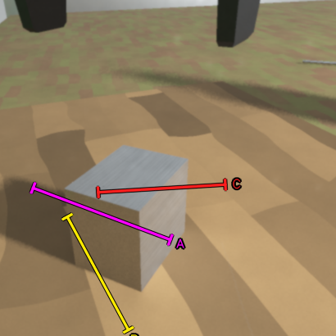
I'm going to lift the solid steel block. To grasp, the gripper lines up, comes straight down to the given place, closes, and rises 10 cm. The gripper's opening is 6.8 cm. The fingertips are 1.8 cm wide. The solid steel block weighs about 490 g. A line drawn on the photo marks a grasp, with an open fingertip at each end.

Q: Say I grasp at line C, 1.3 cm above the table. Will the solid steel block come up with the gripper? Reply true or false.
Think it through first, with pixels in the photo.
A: Open fingertips: (98, 192) and (225, 184)
Way in: clear.
The fingers overlap it by 2.7 cm from their tips.
They meet a corner or a slope.
That's too steep for friction to hold.
Answer: false
